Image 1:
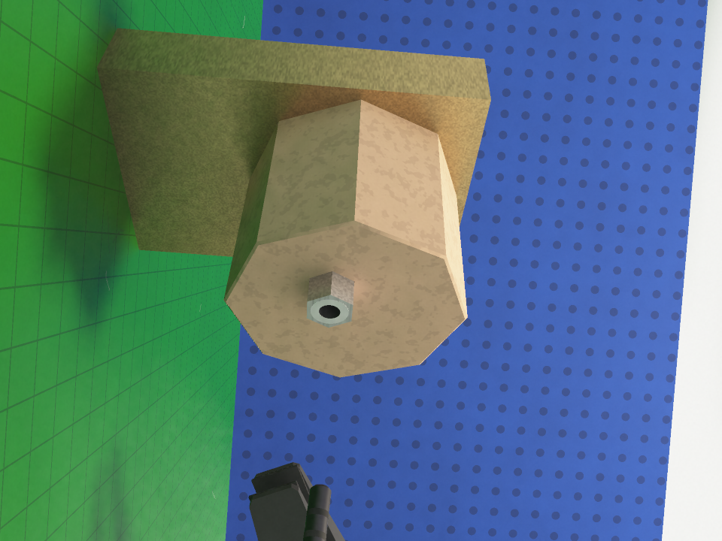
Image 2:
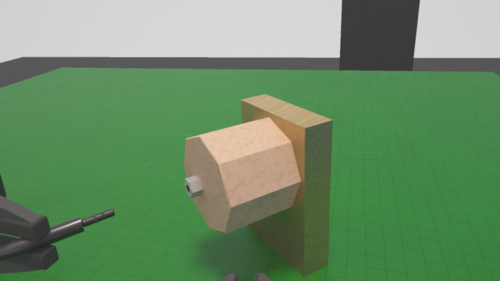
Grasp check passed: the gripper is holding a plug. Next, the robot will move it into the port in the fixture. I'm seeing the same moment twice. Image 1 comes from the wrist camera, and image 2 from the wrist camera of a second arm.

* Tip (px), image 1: [321, 487]
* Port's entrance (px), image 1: [329, 311]
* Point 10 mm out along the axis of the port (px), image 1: [326, 353]
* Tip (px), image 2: [114, 211]
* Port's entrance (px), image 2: [188, 188]
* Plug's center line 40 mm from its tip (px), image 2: [14, 248]
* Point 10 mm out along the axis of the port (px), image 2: [168, 194]
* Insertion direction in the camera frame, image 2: [0.84, -0.24, 0.48]
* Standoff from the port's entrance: 36.3 mm
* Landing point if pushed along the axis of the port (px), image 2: [188, 187]
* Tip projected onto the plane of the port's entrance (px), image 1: [333, 313]
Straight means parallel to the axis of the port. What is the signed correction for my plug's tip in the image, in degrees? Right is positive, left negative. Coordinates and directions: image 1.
-2.8°
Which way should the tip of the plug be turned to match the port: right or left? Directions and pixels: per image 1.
Left
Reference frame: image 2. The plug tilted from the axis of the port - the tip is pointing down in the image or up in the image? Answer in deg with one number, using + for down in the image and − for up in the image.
-2.6
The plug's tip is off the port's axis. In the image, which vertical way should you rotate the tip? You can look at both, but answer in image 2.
Down
